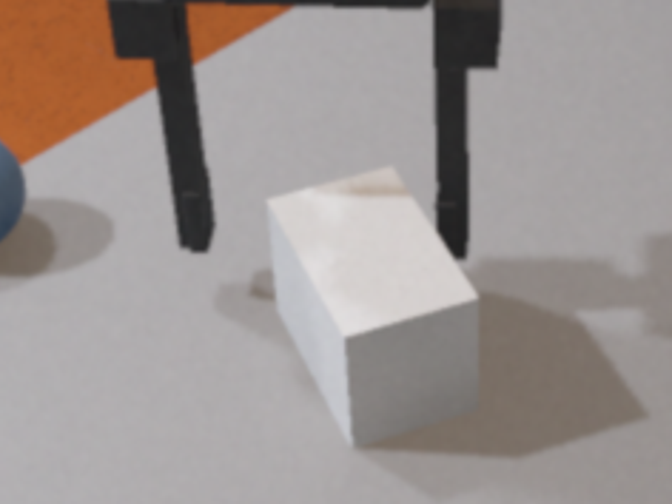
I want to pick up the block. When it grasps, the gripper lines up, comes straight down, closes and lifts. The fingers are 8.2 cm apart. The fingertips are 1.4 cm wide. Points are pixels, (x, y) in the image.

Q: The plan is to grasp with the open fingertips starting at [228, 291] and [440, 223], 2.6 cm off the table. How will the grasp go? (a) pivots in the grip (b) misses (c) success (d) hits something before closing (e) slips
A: c
